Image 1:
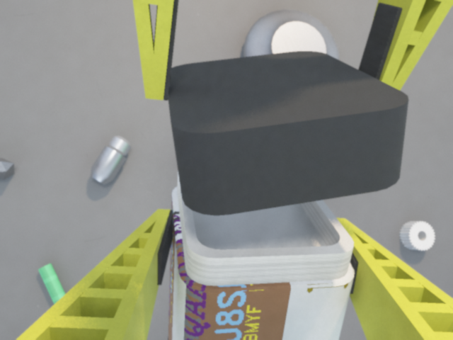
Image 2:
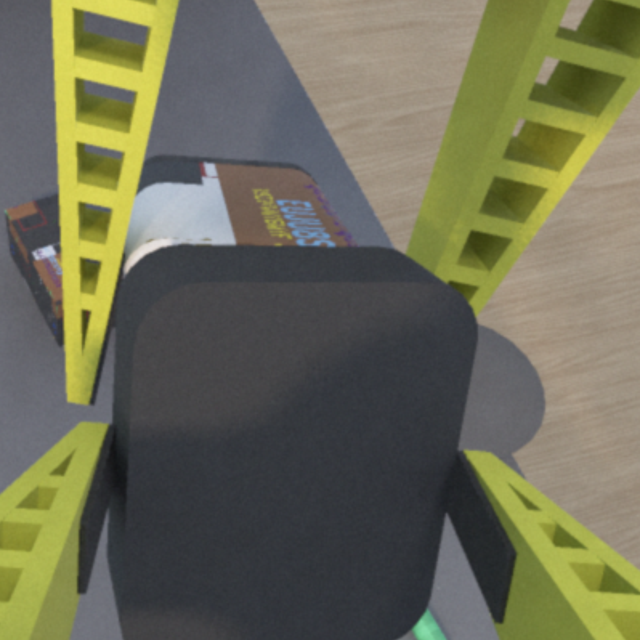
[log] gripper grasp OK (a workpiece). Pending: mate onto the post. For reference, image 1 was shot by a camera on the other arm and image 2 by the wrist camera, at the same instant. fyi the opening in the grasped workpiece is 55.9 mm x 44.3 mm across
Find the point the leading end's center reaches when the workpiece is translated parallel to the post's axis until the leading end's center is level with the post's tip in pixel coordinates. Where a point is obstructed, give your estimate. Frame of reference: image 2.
(251,373)
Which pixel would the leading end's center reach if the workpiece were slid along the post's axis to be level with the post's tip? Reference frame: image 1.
(259,214)
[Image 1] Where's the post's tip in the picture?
(254,200)
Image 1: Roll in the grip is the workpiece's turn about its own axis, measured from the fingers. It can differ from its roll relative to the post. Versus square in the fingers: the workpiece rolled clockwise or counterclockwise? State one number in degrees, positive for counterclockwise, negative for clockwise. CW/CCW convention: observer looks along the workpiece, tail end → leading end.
0
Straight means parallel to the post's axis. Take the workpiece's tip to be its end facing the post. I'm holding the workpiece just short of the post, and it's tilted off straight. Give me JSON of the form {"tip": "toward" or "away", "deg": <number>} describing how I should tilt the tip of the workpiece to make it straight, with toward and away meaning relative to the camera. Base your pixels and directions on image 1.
{"tip": "toward", "deg": 4}
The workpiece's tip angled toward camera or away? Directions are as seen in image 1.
away
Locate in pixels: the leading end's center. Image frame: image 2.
(263,428)
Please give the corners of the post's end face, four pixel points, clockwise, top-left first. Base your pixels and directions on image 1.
(176,163), (295,163), (362,252), (188,259)
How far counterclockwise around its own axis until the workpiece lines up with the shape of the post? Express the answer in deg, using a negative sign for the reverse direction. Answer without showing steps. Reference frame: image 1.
0
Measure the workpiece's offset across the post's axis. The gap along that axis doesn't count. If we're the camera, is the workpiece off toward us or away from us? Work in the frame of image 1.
toward us
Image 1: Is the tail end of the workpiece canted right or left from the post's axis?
left
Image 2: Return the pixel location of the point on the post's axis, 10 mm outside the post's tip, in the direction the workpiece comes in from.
(251,440)
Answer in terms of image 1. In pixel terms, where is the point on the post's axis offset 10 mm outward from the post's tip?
(257,170)
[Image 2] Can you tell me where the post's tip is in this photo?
(245,414)
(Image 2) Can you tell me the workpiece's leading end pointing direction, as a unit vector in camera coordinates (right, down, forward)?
[-0.23, -0.35, 0.91]
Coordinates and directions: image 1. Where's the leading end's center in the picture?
(267,146)
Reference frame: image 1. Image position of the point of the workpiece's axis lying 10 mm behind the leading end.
(266,110)
